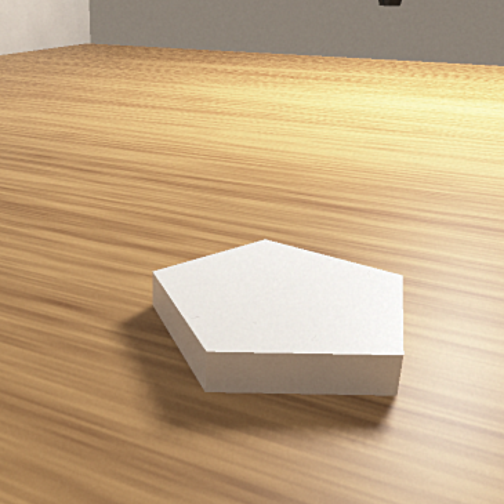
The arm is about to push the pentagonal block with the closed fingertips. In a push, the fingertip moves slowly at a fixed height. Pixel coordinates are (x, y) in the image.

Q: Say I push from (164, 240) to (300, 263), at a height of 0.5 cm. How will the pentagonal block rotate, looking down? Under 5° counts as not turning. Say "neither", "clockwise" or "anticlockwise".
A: clockwise
